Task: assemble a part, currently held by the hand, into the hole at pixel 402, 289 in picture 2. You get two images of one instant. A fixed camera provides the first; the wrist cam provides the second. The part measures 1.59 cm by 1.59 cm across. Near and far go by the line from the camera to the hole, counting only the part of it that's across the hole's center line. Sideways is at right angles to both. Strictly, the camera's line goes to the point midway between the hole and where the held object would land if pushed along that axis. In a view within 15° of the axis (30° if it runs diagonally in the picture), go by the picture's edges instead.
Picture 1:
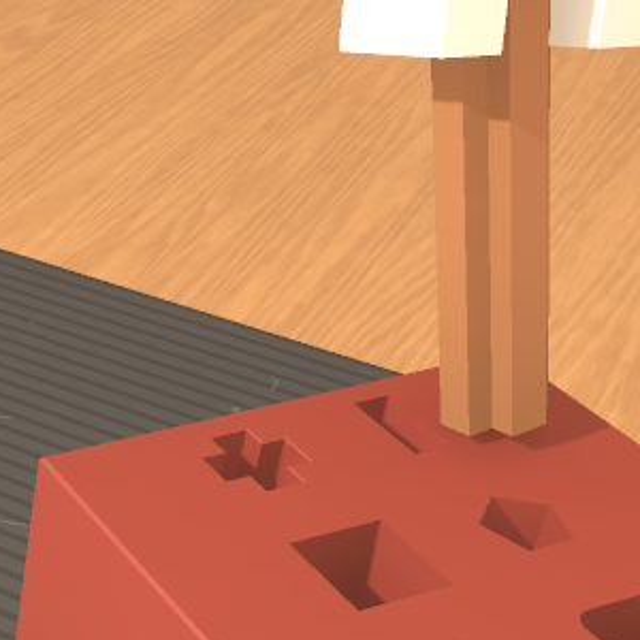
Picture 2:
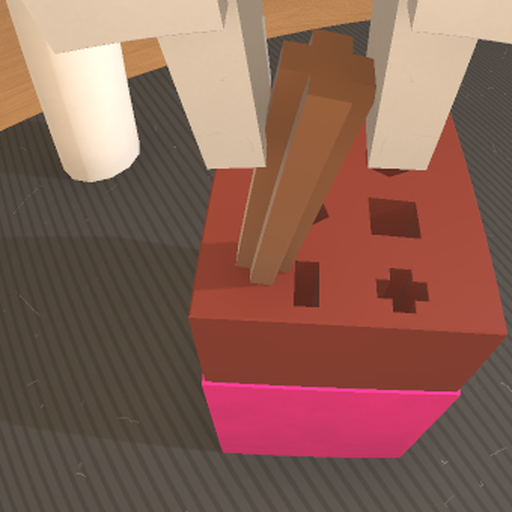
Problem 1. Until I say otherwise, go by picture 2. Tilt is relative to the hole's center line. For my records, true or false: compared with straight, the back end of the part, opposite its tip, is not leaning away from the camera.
True

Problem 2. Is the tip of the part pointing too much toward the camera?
No

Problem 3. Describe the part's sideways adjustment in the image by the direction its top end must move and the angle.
Left, 10°

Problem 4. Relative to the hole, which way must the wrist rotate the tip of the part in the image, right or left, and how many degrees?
Right, 10 degrees
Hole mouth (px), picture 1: (256, 458)
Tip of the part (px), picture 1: (494, 415)
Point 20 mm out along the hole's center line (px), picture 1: (280, 356)
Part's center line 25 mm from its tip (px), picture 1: (492, 277)
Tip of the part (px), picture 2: (263, 259)
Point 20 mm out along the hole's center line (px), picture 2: (420, 249)
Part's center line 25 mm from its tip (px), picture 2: (276, 221)
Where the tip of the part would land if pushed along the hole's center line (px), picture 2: (263, 264)
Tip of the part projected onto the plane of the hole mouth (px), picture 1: (490, 427)

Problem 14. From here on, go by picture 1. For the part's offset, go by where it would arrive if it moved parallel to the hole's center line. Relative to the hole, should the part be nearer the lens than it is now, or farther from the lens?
Nearer

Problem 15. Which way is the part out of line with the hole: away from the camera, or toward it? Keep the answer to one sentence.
It is out of line away from the camera.

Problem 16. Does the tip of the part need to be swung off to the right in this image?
No.

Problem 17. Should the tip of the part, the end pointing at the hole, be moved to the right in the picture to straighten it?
No
